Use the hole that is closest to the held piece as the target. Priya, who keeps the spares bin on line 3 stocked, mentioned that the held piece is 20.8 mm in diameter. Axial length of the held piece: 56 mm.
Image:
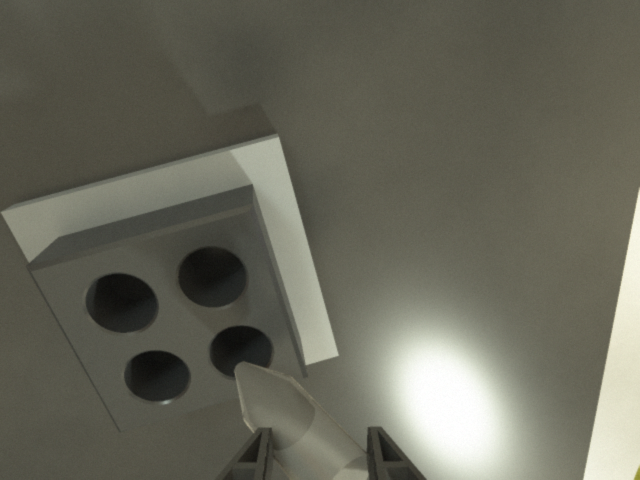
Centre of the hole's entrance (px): [240, 353]
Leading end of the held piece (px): [240, 367]
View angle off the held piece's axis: 51.5°
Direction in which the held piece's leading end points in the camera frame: [-0.64, -0.41, 0.65]
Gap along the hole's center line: 9 mm
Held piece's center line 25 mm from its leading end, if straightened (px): [239, 417]
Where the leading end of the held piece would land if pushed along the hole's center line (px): [241, 353]
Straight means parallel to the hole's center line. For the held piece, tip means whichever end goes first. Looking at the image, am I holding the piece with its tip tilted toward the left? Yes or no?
Yes
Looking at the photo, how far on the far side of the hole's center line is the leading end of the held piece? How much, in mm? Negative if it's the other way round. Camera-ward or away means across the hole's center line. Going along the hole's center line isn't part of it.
0
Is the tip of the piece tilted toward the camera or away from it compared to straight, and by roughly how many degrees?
Toward the camera, 6.0°
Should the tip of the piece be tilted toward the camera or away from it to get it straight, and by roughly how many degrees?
Away from the camera, 6.0°
